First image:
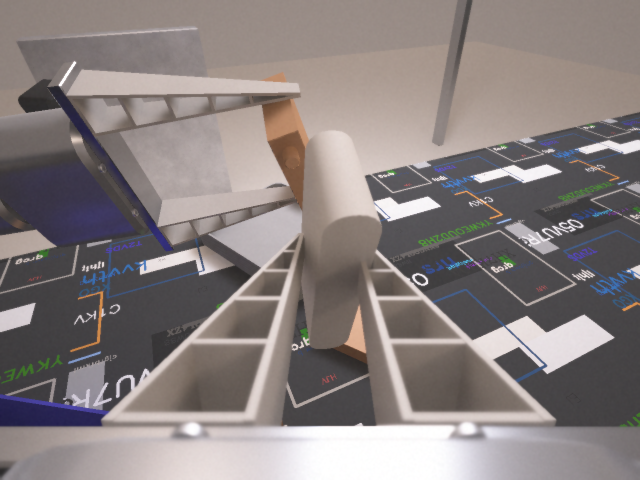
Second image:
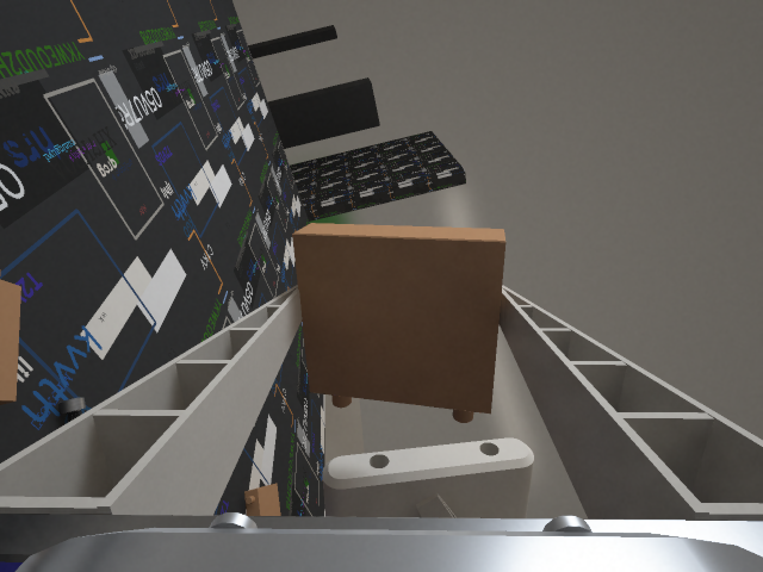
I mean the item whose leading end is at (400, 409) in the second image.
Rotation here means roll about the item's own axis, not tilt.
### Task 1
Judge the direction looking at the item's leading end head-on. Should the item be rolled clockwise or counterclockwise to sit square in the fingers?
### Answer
clockwise
